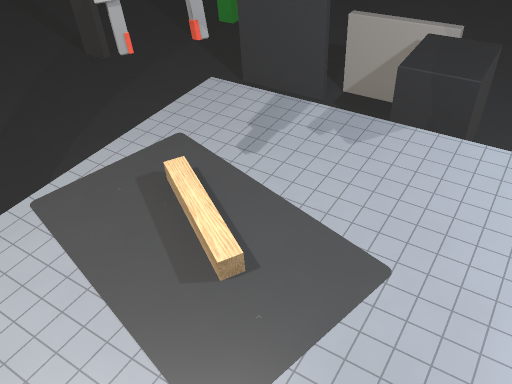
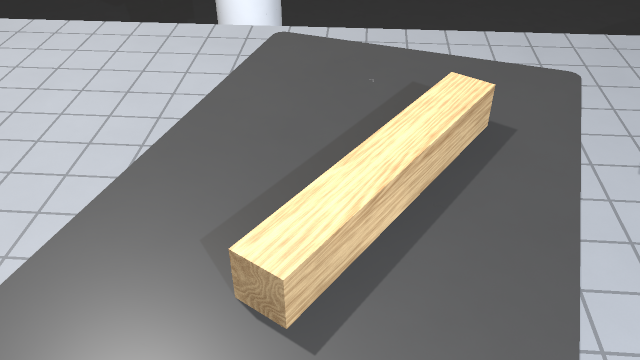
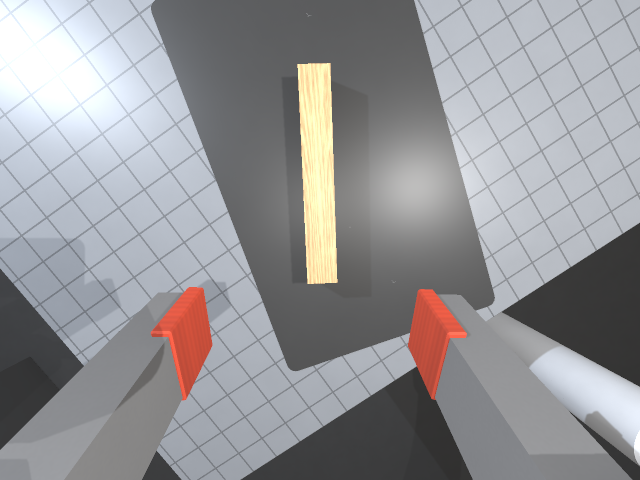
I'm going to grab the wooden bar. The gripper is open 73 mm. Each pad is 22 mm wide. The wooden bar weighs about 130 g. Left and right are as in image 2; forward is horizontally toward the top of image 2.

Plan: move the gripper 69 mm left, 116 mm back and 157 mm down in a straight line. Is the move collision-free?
Yes.
